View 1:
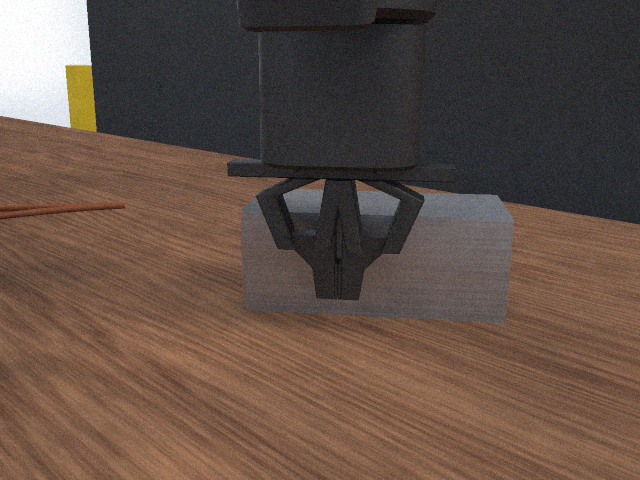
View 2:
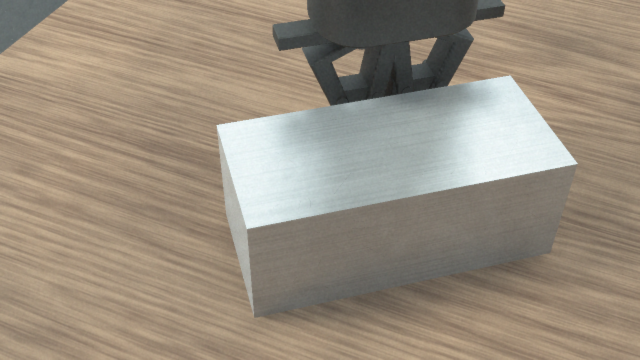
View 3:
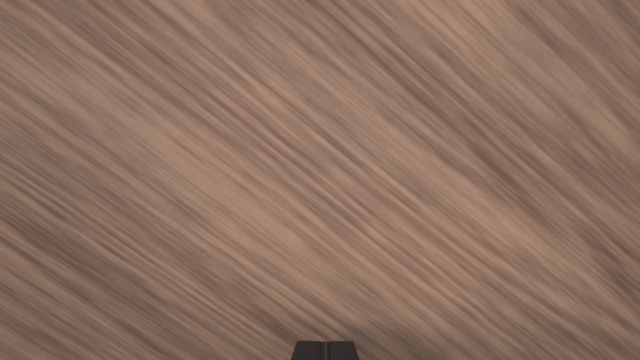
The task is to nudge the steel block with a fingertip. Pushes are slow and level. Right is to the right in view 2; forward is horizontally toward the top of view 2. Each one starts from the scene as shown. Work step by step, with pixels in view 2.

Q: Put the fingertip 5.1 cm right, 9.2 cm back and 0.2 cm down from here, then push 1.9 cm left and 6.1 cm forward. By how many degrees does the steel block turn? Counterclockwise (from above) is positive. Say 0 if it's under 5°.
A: Center of mass: (388, 190)
Path: (540, 298) to (464, 180)
Looking along the push, its line passes 3.6 cm right of the center of mass.
Pushing on the right turns it counterclockwise.
Answer: 29

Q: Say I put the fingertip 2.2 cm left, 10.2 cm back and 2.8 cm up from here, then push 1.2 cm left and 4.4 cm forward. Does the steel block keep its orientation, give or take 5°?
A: Center of mass: (388, 190)
Path: (336, 266) to (300, 172)
Looking along the push, its line passes 3.5 cm left of the center of mass.
Pushing on the left turns it clockwise.
Answer: No.
